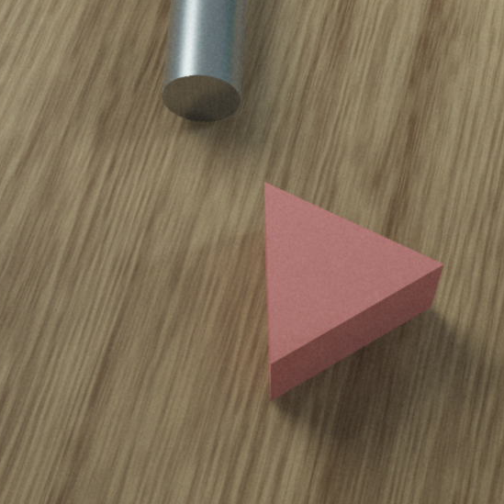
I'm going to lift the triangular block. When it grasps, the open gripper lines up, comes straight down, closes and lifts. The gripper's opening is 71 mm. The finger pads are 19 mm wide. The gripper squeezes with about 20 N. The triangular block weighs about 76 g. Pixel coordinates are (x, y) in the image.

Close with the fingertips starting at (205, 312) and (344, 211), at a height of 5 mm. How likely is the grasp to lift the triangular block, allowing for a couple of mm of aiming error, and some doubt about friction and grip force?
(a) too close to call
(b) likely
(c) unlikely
a
